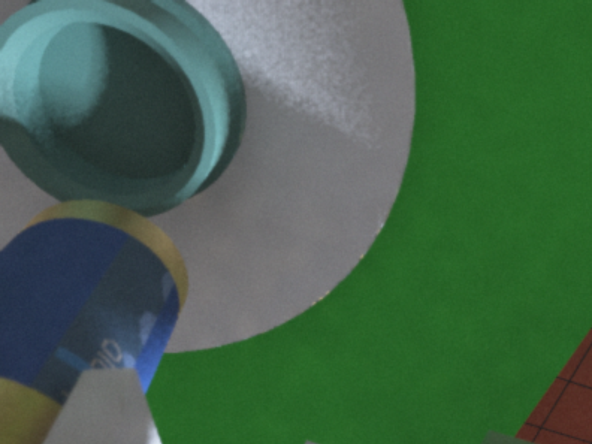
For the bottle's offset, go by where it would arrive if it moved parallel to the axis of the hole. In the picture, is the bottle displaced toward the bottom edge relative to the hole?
Yes
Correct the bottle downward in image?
No
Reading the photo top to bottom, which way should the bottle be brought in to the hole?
Toward the top
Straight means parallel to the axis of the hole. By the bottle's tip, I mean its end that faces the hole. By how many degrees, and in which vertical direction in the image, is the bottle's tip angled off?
4° up
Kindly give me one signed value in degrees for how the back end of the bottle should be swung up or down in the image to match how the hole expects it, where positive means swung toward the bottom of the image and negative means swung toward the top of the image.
-4°
